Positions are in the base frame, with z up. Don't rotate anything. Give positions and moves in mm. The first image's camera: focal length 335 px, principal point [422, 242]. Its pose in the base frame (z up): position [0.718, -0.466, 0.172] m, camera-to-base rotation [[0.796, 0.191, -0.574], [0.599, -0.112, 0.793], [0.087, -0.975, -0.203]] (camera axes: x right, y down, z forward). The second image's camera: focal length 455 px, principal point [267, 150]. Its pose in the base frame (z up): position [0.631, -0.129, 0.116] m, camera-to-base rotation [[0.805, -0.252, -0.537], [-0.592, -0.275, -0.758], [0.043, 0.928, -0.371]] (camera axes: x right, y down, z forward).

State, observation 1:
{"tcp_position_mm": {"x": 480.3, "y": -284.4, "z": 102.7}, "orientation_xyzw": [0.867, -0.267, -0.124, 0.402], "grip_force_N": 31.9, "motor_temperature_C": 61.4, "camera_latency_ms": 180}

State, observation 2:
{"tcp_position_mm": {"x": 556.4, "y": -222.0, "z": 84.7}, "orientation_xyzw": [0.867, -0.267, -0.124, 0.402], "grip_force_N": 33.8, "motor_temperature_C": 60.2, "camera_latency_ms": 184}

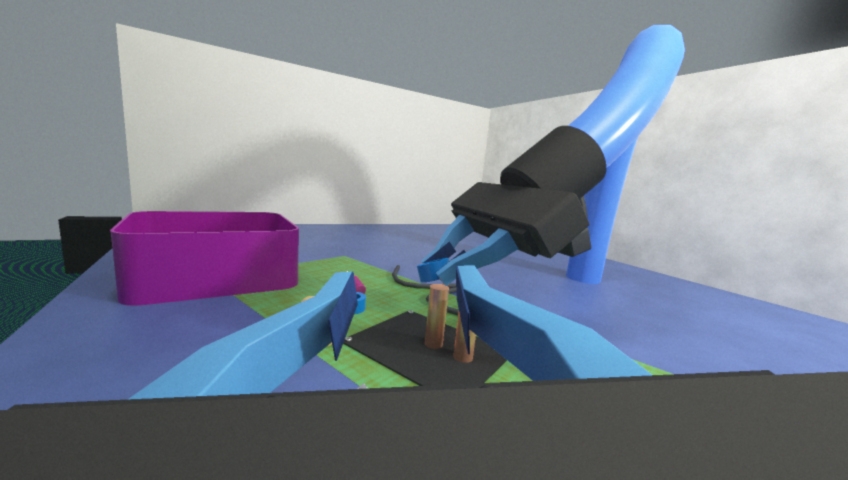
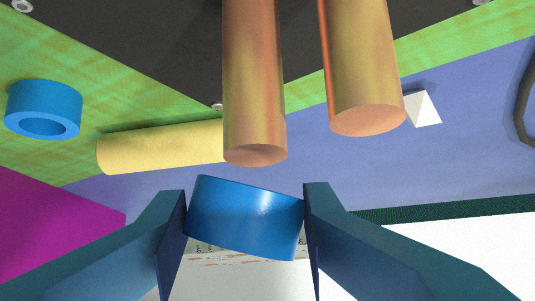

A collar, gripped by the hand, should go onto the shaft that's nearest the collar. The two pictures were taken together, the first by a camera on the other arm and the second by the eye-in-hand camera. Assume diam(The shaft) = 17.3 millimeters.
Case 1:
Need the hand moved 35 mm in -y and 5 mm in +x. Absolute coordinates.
{"x": 561.4, "y": -257.0, "z": 84.7}

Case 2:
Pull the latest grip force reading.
33.8 N

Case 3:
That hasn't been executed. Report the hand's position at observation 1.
{"x": 480.3, "y": -284.4, "z": 102.7}
